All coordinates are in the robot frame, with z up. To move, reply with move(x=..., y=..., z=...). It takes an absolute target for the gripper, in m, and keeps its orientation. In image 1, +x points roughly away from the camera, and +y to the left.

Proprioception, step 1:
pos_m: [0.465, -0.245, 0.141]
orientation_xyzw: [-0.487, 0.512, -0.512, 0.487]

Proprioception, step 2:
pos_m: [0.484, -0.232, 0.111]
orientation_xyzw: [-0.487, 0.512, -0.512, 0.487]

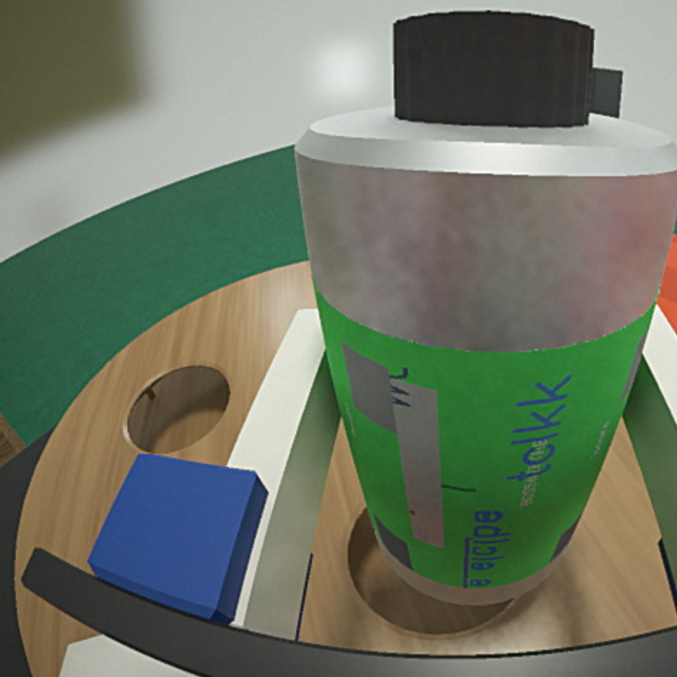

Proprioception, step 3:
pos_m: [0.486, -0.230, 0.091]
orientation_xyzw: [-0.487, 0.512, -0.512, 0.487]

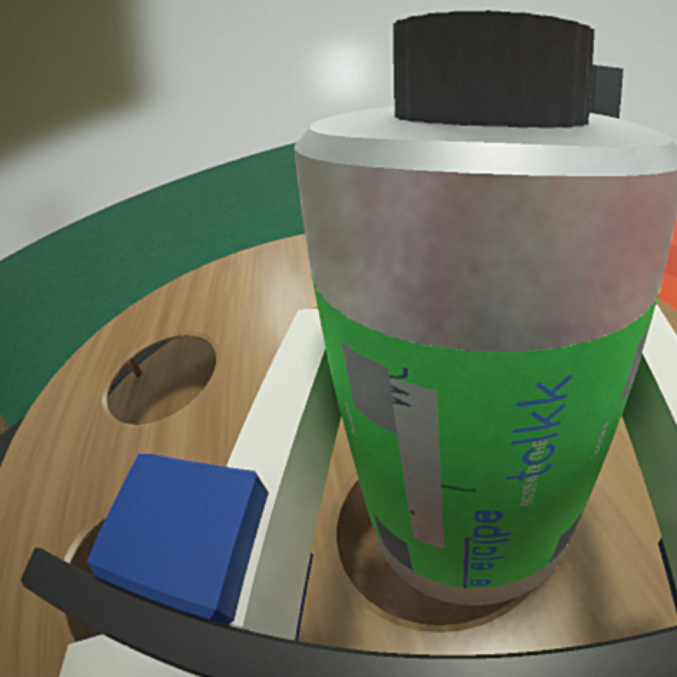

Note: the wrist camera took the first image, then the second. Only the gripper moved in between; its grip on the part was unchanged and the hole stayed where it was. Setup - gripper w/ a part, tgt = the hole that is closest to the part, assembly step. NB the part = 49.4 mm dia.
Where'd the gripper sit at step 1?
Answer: [0.465, -0.245, 0.141]
